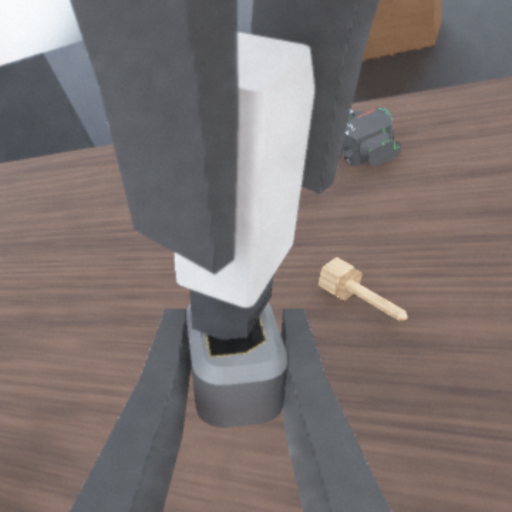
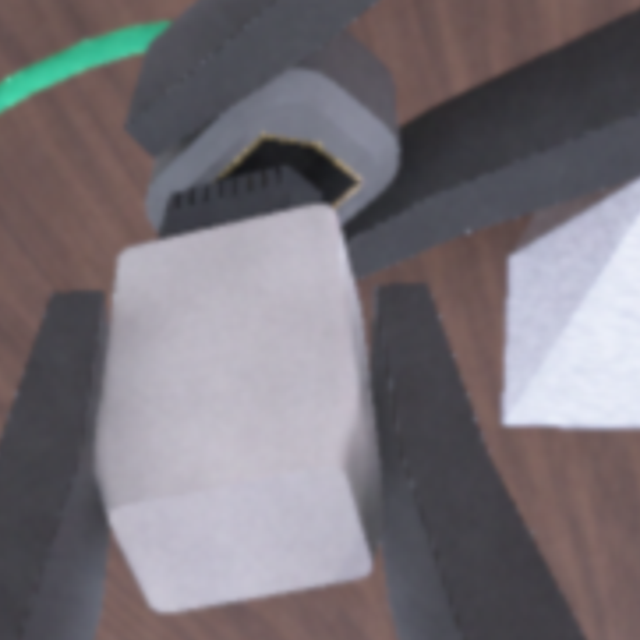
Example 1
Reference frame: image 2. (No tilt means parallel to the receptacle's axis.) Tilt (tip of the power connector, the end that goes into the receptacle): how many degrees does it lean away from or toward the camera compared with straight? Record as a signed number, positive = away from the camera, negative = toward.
5°
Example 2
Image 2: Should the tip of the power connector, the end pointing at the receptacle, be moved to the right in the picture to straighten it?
Yes
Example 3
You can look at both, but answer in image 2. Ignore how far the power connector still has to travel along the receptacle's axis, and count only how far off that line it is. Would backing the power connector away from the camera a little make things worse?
Yes
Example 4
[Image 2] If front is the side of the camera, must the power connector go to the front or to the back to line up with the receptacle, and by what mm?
To the front, 1 mm.
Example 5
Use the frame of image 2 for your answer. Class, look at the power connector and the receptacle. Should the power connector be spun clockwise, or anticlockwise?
anticlockwise
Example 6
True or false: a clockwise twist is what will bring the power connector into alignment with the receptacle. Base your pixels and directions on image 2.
False
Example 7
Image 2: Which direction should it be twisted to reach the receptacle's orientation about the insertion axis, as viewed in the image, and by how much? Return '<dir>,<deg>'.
counterclockwise,34
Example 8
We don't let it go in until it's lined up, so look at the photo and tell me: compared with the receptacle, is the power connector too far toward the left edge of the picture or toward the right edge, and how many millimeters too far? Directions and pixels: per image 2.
Toward the left edge, 2 mm
